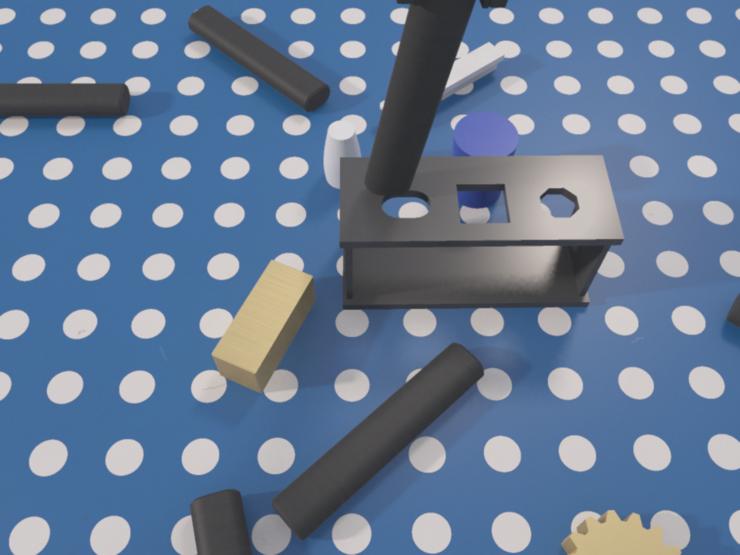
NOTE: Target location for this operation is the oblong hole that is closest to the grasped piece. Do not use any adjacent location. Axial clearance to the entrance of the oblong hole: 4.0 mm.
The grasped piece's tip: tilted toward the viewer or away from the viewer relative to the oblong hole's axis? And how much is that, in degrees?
toward, 1°
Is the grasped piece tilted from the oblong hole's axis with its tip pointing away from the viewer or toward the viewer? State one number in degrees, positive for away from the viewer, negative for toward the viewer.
-1
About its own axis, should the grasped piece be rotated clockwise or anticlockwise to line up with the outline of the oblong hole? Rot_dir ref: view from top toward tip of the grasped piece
clockwise
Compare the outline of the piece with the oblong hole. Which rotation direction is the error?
Counterclockwise
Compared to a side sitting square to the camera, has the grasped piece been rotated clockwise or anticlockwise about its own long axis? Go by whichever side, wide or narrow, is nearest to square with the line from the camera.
anticlockwise
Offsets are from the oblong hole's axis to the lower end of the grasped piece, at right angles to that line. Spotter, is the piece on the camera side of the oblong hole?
No
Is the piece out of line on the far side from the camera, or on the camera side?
On the far side from the camera, 7.6 mm.
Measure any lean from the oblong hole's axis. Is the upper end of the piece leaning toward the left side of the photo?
No
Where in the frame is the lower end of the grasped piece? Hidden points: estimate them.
(387, 184)
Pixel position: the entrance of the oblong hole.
(406, 204)
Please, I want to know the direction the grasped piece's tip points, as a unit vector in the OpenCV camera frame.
[-0.18, 0.53, 0.83]
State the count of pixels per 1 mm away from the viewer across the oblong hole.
1.8
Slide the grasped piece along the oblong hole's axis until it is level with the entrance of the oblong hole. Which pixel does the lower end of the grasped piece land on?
(386, 189)
